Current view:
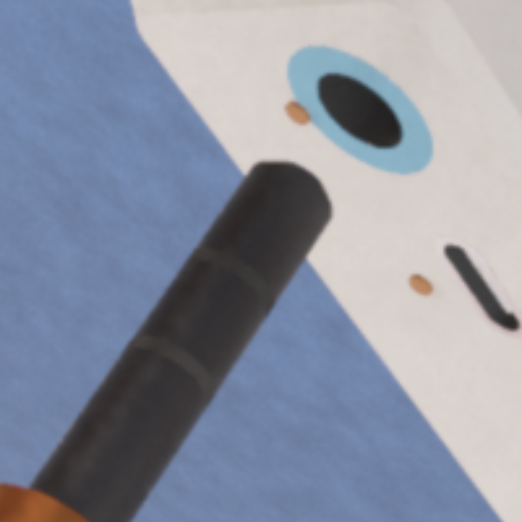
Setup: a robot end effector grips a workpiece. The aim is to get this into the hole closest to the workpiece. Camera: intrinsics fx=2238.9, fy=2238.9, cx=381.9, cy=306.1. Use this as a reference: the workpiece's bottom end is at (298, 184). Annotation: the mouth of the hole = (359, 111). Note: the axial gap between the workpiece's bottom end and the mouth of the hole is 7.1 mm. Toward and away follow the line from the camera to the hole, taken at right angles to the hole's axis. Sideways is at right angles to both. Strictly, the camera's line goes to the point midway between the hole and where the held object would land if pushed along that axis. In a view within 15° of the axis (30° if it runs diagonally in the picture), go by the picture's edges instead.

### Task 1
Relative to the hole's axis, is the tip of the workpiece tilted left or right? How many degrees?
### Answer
left, 4°

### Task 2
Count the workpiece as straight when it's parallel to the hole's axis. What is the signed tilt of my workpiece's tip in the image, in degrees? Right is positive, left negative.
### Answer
-4°

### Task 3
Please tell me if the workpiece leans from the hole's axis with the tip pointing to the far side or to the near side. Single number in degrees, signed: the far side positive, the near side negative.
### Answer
+5

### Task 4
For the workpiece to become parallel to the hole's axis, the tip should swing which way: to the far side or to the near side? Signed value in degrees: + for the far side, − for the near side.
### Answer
-5

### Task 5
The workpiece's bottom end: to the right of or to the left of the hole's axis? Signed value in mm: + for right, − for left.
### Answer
-0.2
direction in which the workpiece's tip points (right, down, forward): [0.46, -0.73, 0.50]
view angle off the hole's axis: 61°
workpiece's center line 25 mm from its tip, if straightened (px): (70, 466)
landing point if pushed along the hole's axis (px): (356, 111)
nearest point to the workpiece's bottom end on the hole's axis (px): (301, 184)
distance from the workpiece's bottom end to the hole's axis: 0.3 mm
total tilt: 6°
